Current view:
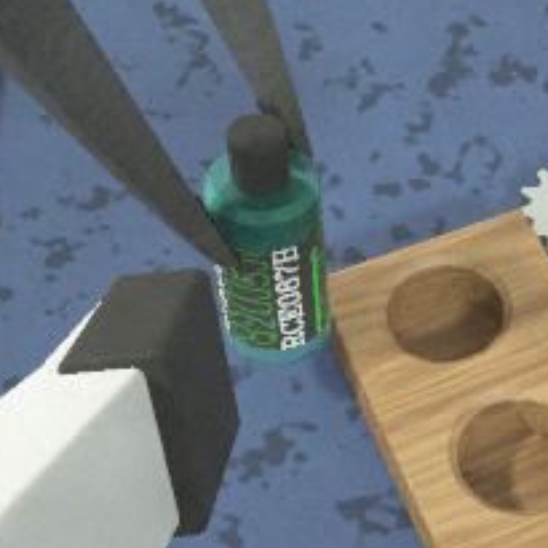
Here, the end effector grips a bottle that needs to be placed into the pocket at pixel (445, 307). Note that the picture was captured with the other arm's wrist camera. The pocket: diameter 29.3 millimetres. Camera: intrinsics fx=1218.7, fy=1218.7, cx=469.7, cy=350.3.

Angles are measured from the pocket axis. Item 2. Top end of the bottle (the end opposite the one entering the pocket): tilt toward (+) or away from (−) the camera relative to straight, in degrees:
-5°
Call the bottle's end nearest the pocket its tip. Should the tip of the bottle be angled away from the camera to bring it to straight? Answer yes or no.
yes
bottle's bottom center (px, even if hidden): [279, 330]
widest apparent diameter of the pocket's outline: 119 px
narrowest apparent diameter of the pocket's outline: 96 px
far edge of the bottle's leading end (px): [276, 298]
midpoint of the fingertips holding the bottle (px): [267, 213]
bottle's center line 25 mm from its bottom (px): [270, 259]
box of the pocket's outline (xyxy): [385, 260, 504, 357]
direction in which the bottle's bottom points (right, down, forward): [-0.05, 0.63, 0.78]
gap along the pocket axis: 1.3 mm
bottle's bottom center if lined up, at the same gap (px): [445, 304]
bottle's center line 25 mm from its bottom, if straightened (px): [264, 267]
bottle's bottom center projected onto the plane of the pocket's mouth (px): [279, 333]
